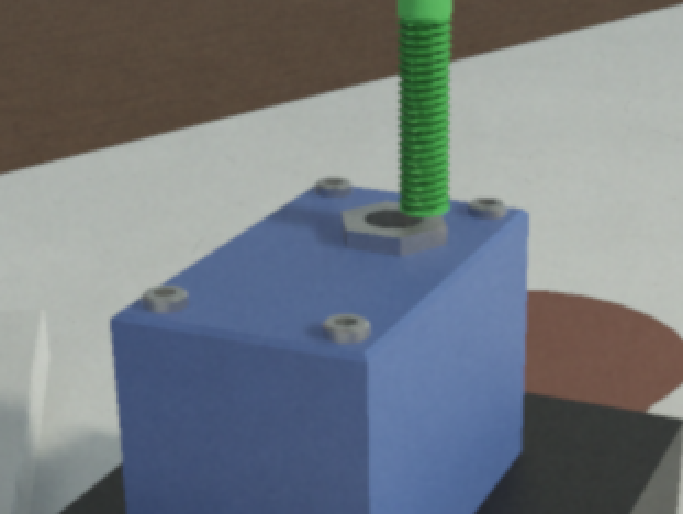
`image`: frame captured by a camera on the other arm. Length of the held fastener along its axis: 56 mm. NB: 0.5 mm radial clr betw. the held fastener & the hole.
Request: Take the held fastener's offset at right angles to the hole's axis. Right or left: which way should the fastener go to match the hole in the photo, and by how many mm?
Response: Left, 4.7 mm

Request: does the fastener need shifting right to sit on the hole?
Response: no
